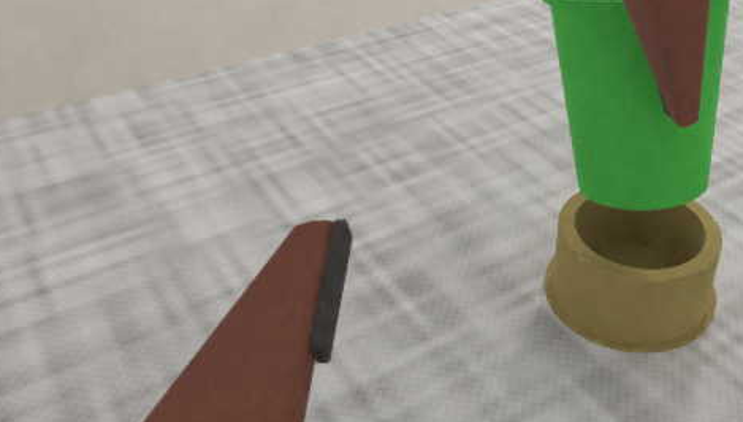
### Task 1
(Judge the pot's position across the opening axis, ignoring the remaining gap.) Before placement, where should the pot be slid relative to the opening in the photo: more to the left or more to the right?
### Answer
It should be slid more to the right.

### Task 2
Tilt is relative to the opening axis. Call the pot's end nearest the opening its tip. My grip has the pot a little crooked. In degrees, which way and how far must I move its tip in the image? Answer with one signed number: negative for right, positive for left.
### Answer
9°

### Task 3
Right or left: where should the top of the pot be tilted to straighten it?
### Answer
right

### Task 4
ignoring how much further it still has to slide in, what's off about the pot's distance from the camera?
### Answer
it's too close

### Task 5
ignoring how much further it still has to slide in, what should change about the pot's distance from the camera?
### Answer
make it farther

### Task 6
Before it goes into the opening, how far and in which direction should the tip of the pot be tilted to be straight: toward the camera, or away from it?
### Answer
10° away from the camera

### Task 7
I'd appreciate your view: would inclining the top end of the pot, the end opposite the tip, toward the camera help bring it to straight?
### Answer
Yes

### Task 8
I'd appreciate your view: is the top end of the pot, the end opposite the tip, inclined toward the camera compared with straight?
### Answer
No
